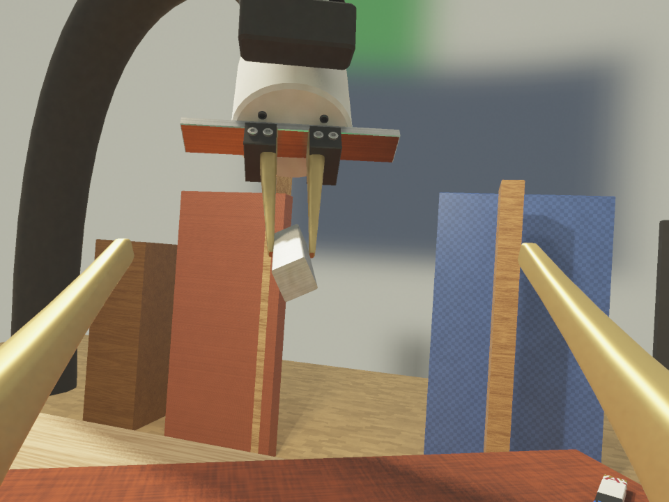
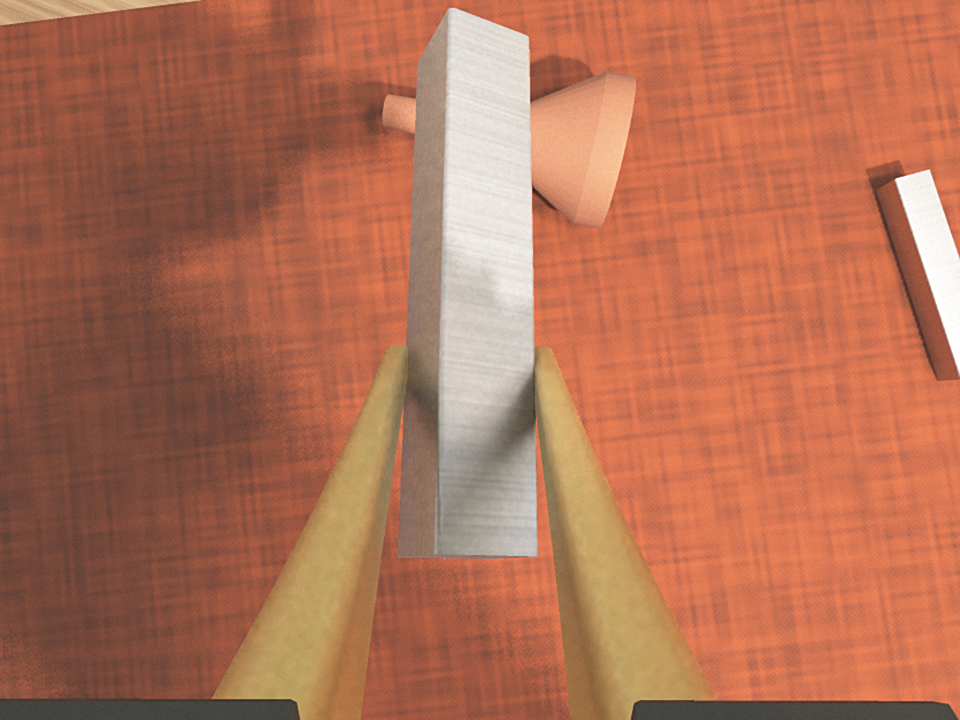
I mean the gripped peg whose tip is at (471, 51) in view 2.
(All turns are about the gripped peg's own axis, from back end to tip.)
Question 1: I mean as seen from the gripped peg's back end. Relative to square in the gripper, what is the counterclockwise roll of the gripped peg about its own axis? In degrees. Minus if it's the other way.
-25

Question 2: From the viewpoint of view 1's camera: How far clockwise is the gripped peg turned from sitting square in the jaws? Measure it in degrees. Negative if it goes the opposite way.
-25
